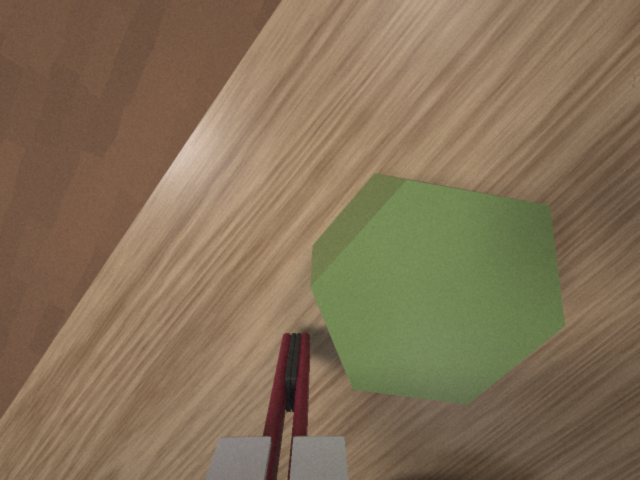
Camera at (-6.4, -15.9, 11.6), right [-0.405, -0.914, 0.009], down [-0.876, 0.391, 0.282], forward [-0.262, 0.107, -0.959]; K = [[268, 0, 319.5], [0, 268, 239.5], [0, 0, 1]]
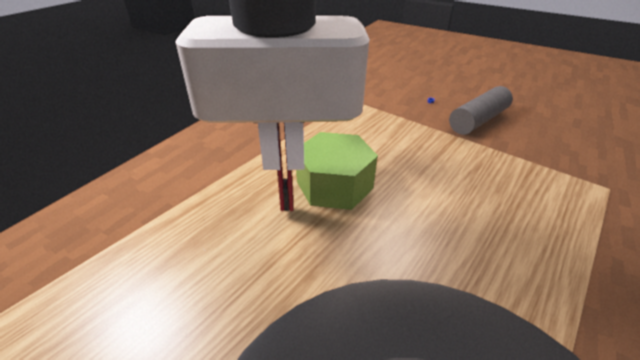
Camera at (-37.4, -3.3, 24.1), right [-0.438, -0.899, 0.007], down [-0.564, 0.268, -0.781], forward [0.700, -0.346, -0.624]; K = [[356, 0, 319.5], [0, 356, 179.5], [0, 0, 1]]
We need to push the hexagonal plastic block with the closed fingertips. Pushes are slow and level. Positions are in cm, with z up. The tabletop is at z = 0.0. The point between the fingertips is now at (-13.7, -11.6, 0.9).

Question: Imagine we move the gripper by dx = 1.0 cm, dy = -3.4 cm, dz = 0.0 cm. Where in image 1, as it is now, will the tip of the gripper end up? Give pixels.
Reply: (355, 303)

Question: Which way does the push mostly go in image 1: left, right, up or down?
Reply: right

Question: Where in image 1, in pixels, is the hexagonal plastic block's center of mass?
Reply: (416, 278)

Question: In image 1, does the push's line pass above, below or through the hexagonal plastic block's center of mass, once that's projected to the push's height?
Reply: Through it

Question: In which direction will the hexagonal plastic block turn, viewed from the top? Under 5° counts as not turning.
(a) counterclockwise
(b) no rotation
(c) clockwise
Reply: b

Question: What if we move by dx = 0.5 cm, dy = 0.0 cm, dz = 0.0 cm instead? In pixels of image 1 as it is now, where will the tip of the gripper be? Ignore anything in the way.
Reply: (292, 338)

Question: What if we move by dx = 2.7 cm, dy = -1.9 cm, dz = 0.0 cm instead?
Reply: (309, 283)

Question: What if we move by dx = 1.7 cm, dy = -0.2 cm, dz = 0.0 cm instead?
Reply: (285, 316)
